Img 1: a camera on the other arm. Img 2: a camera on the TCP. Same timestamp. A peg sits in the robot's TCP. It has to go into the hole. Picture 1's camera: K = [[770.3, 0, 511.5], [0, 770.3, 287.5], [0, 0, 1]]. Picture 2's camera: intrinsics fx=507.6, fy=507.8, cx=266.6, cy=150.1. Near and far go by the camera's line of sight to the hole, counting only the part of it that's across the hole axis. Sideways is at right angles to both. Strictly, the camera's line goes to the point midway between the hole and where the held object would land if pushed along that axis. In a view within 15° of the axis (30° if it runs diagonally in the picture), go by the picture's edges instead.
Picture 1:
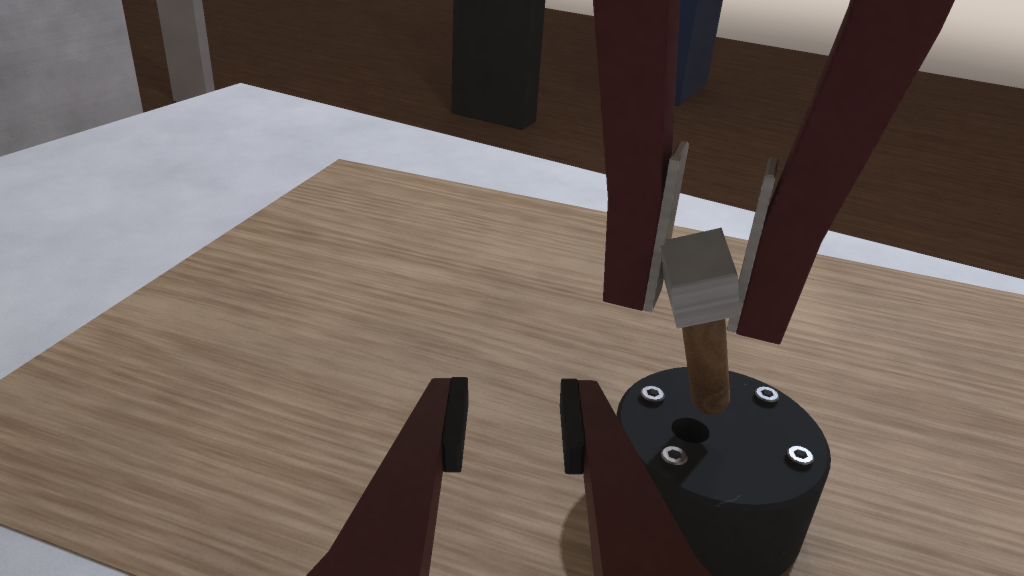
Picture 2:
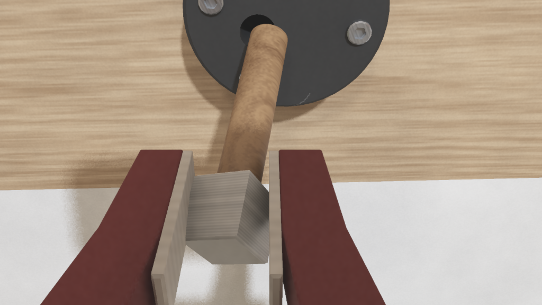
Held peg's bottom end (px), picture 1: [710, 397]
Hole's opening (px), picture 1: [690, 430]
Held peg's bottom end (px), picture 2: [269, 38]
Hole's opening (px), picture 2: [257, 32]
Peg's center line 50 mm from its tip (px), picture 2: [231, 213]
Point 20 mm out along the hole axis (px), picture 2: [256, 60]
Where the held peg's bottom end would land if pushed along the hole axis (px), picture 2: [268, 24]
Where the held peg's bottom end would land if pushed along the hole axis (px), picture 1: [703, 428]

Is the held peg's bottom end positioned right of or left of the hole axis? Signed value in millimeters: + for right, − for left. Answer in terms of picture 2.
3.0

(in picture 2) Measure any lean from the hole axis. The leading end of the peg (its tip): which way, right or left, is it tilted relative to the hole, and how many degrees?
Right, 8°

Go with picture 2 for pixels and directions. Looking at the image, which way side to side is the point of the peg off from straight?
Right

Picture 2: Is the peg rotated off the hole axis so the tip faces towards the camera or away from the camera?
Towards

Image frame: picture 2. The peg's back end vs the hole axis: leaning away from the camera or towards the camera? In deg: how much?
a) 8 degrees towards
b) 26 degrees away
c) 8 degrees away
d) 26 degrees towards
b

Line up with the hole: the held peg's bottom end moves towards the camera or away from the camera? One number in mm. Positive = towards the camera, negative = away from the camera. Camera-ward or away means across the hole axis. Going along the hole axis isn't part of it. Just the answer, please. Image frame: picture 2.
-2.2

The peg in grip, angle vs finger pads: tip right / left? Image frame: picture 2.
Right

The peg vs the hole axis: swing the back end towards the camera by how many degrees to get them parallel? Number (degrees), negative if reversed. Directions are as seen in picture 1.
-26
